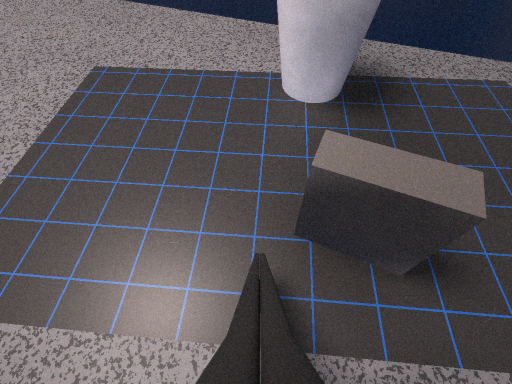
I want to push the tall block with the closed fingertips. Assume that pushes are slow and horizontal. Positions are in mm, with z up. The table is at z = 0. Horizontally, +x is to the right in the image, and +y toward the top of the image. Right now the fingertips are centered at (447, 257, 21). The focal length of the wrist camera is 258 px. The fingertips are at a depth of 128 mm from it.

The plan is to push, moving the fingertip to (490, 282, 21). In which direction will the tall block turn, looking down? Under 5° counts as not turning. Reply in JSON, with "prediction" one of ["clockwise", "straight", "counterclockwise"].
{"prediction": "clockwise"}

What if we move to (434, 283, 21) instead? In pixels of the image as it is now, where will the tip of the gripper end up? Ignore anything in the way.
(237, 218)

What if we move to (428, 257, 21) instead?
(222, 264)

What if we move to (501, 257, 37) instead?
(382, 251)

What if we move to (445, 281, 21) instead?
(256, 222)
